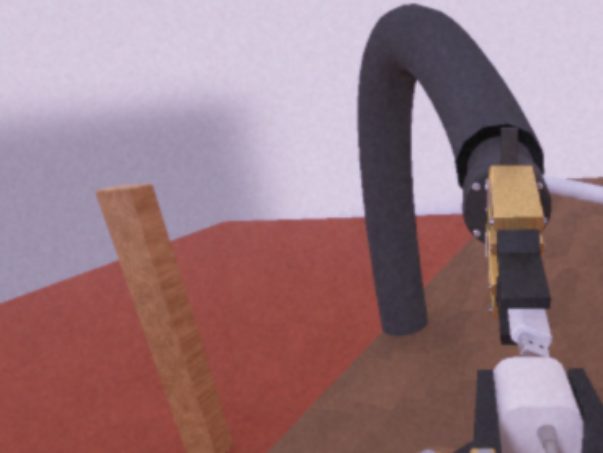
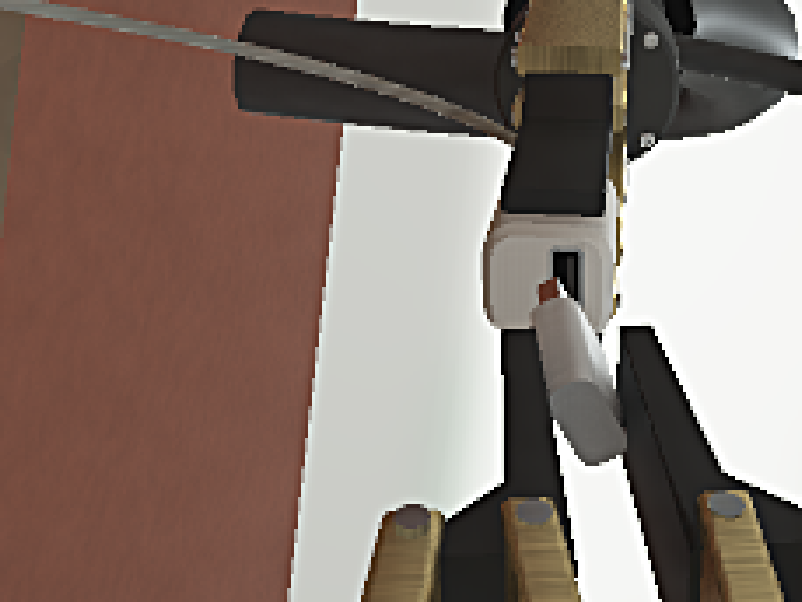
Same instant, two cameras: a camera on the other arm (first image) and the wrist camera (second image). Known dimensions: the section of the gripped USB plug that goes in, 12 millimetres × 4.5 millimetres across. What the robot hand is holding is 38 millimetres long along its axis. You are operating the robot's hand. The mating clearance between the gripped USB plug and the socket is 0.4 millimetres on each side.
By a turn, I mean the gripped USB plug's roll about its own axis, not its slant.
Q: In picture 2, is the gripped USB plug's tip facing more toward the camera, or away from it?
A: Away

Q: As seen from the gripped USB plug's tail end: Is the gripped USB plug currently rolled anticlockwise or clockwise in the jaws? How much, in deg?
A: Anticlockwise, 28°

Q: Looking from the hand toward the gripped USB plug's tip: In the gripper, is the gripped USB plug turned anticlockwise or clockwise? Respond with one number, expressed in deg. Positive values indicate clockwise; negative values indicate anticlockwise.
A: -28

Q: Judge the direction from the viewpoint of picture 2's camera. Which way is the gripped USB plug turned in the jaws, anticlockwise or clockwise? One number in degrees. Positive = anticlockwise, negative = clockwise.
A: 28
